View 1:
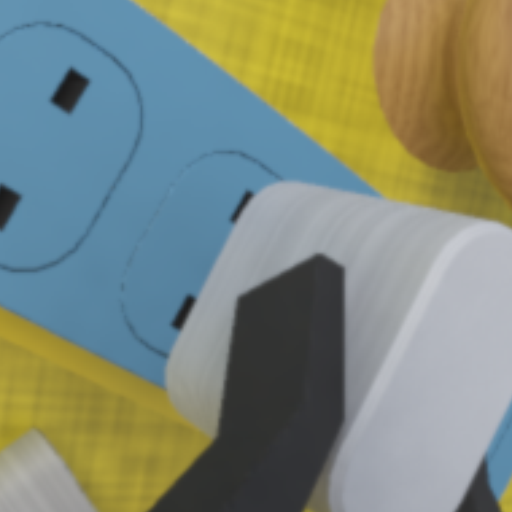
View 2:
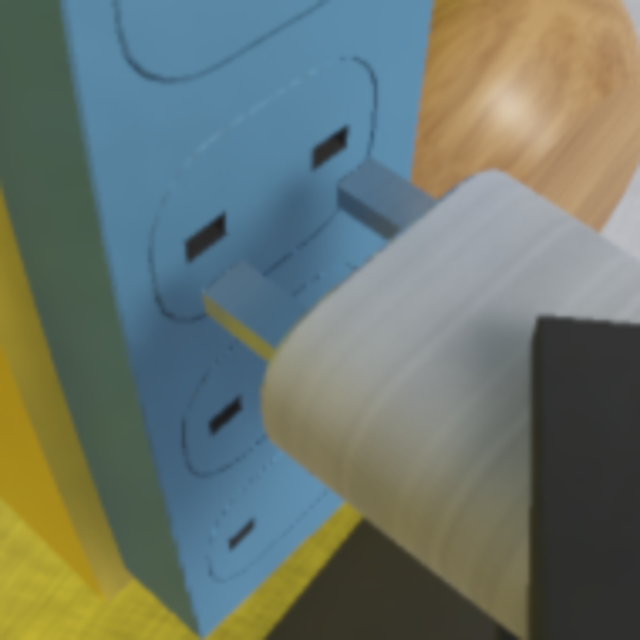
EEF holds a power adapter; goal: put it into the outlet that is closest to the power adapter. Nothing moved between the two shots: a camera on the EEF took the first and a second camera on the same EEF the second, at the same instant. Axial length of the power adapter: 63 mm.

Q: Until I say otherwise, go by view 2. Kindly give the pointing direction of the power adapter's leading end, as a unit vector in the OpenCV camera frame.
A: [-0.79, -0.57, 0.23]

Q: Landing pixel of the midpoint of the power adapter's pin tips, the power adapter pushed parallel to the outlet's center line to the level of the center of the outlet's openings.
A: (239, 194)

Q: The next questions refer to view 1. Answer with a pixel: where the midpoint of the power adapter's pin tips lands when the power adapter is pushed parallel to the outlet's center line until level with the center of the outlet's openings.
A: (190, 278)

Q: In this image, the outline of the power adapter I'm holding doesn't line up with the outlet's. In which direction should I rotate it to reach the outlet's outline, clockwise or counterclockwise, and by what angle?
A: Clockwise, 2.5°.

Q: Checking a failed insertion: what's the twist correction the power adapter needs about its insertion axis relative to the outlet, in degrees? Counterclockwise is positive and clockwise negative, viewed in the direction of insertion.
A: -2.5°

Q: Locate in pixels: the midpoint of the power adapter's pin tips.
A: (212, 288)

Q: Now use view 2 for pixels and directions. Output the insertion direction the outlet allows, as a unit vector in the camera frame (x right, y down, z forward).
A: [-0.78, -0.59, 0.19]

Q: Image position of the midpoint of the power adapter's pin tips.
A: (288, 229)

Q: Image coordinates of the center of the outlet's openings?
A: (269, 190)

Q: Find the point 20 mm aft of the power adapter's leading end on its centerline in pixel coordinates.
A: (412, 318)

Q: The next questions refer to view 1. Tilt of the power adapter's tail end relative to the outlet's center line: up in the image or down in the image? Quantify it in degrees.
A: 0.2° up

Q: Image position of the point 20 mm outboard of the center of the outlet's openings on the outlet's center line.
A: (275, 285)

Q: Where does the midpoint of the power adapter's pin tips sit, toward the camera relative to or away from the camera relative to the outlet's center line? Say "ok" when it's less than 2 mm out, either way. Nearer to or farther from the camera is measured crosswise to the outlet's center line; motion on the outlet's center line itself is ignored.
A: Toward

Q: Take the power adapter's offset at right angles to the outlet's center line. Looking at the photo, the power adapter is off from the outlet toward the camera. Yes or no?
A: Yes

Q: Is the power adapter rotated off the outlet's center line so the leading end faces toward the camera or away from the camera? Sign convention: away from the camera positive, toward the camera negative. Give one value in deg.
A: 2.3

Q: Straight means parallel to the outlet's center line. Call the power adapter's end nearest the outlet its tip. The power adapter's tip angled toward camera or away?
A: away

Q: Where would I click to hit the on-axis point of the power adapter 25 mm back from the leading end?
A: (286, 320)

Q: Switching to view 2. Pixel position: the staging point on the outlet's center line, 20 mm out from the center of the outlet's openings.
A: (385, 275)

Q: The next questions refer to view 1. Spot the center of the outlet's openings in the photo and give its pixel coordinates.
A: (217, 262)
